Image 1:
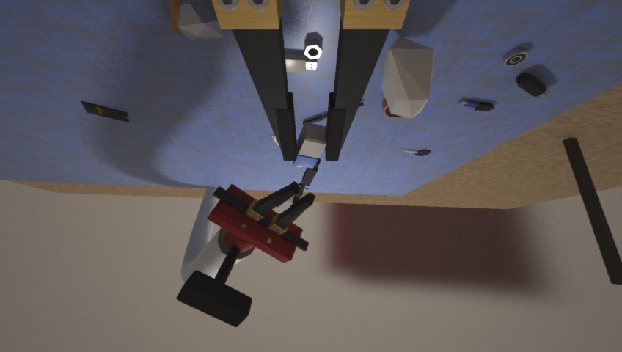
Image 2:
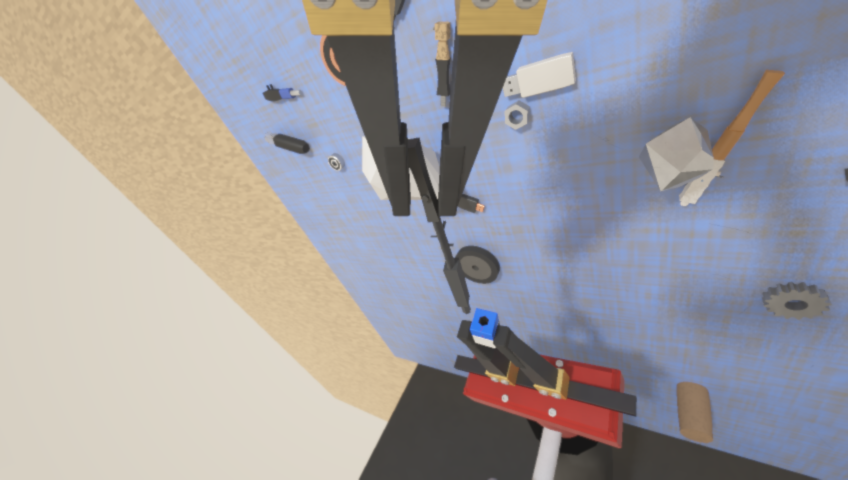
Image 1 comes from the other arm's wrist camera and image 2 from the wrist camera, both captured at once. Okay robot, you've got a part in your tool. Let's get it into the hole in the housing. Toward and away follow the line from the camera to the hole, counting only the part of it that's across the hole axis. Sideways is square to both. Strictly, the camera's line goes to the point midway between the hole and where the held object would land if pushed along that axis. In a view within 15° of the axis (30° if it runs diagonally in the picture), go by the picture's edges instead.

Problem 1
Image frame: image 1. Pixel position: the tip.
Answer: (317, 160)

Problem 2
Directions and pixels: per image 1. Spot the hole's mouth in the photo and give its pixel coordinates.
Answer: (303, 158)

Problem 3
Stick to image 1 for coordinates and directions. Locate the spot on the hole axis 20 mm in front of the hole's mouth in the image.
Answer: (294, 175)

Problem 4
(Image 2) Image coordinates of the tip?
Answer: (467, 311)

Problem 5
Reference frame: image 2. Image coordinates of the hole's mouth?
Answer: (483, 320)

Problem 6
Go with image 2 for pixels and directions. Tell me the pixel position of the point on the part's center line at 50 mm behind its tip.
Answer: (445, 245)

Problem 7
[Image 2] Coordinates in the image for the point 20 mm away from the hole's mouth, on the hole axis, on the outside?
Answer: (478, 305)

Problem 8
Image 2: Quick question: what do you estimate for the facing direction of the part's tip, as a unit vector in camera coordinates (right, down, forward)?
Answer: [0.28, 0.72, 0.63]

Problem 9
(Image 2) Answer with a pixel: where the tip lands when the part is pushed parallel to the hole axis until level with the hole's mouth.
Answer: (467, 312)

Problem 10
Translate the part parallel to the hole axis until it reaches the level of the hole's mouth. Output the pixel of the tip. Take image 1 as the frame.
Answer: (318, 158)

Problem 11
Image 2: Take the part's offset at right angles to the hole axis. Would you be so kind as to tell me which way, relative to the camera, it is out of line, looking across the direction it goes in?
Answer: Away from the camera

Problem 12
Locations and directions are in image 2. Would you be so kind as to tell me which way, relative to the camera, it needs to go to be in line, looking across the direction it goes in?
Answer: Toward the camera

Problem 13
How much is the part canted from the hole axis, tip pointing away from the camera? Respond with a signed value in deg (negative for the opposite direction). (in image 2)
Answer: -13

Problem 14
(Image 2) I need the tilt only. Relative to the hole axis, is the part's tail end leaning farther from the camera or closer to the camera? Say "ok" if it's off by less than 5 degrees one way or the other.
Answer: Farther

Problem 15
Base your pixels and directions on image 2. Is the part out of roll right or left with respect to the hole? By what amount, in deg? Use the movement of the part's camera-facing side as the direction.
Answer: Unclear from this view: probably between 1 degree left and 27 degrees right. A closer look or another angle would help.

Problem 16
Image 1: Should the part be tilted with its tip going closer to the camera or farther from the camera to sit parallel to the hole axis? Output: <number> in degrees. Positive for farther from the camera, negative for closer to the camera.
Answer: 13

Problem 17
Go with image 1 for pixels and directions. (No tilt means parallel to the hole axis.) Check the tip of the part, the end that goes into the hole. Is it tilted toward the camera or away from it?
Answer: Toward the camera
